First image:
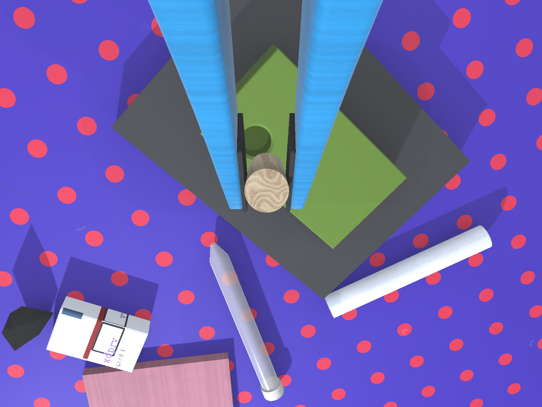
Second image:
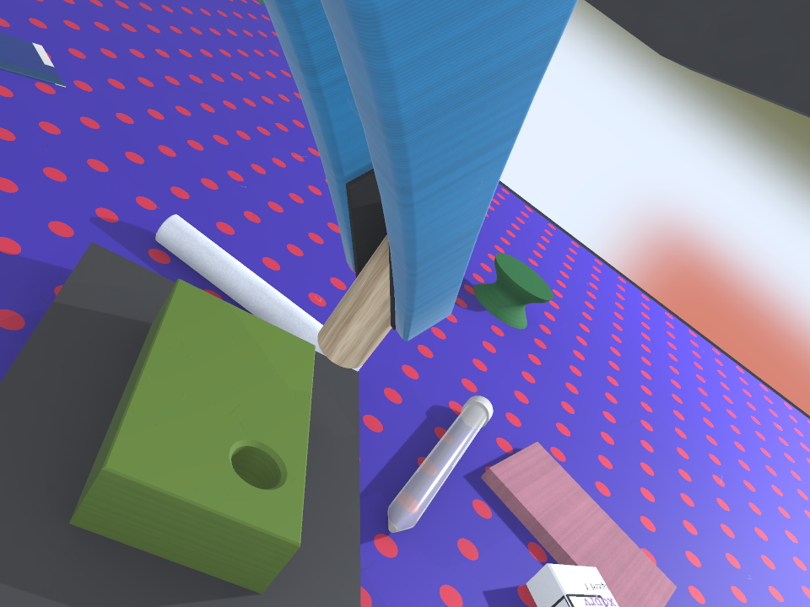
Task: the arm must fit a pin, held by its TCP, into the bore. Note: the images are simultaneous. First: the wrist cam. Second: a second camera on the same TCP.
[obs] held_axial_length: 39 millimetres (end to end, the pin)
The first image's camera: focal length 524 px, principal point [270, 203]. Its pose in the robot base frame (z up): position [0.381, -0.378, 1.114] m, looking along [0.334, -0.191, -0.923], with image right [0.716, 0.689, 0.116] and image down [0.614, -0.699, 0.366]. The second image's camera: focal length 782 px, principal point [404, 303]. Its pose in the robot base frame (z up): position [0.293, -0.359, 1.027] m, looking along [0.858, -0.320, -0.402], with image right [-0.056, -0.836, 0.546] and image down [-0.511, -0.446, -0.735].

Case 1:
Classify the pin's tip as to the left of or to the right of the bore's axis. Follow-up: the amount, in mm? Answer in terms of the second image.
0.2 mm left
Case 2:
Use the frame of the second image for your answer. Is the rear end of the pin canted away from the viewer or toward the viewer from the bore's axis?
toward
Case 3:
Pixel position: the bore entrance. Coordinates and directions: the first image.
[255, 142]
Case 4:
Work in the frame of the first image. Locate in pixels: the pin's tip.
[266, 170]
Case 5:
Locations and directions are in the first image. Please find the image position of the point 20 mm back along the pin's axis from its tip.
[266, 179]
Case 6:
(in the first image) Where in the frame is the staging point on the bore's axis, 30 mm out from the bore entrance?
[263, 163]
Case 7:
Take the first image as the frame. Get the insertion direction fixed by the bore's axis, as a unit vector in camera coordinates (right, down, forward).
[-0.12, -0.37, 0.92]
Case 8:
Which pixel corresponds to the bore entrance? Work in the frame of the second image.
[258, 464]
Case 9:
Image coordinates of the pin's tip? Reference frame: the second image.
[342, 346]
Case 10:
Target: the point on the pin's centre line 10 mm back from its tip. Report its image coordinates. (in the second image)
[364, 316]
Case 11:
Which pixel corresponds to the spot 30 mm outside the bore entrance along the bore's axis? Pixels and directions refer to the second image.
[323, 374]
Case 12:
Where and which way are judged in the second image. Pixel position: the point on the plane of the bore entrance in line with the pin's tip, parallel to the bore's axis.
[257, 464]
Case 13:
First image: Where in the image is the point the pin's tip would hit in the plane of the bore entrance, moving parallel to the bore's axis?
[255, 140]
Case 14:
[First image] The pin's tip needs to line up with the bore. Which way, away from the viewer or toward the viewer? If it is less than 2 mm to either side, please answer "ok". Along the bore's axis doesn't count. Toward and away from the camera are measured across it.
ok
